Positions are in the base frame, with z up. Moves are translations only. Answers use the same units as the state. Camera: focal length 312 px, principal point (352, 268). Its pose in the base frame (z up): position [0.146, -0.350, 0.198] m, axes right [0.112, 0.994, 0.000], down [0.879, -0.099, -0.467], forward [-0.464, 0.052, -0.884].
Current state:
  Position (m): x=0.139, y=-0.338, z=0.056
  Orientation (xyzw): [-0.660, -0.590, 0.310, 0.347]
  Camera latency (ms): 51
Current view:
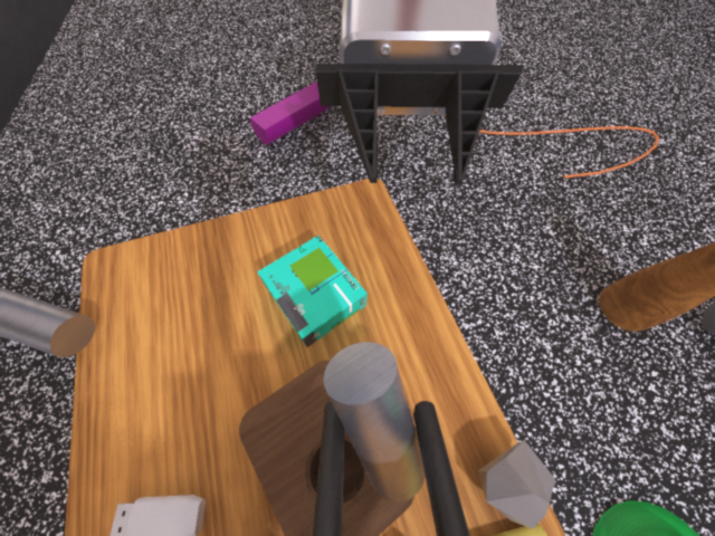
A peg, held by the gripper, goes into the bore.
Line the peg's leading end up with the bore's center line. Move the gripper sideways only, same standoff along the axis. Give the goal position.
x=0.138, y=-0.365, z=0.056

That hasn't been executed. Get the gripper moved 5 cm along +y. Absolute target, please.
x=0.139, y=-0.288, z=0.056

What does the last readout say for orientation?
[-0.660, -0.590, 0.310, 0.347]
